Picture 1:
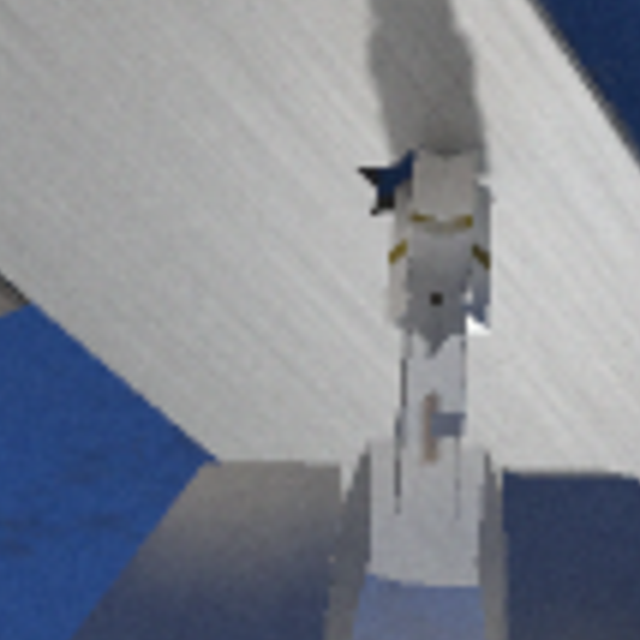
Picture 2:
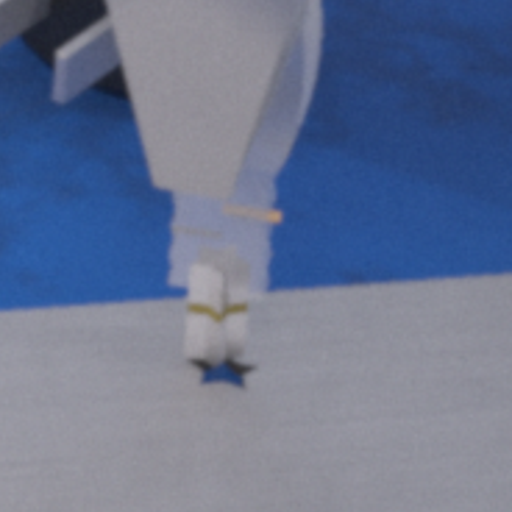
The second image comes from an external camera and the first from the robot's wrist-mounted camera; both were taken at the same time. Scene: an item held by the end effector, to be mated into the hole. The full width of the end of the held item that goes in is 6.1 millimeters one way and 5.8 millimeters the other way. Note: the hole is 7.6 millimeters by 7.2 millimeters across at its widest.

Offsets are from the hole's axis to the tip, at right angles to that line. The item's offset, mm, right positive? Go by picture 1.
2.1 mm

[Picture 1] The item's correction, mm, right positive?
-2.1 mm

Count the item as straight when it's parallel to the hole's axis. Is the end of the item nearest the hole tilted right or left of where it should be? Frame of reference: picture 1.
right

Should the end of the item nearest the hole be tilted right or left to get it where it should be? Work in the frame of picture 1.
left

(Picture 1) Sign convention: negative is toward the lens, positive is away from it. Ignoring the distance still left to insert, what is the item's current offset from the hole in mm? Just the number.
-1.6

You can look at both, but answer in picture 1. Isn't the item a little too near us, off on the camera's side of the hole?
Yes

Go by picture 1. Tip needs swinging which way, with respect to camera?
Toward the camera.

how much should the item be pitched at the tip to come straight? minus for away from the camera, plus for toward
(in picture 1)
+3°
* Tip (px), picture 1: [444, 177]
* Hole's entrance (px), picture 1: [411, 186]
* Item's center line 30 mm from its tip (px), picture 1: [420, 593]
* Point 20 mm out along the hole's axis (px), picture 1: [401, 453]
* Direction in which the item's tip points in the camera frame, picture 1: [0.05, -0.75, 0.66]
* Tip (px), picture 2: [213, 351]
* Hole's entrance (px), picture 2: [223, 370]
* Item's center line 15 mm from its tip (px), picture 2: [221, 229]
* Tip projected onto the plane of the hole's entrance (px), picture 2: [212, 356]
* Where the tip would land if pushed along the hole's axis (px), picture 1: [444, 170]

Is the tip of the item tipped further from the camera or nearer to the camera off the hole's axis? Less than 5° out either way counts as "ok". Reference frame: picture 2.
ok
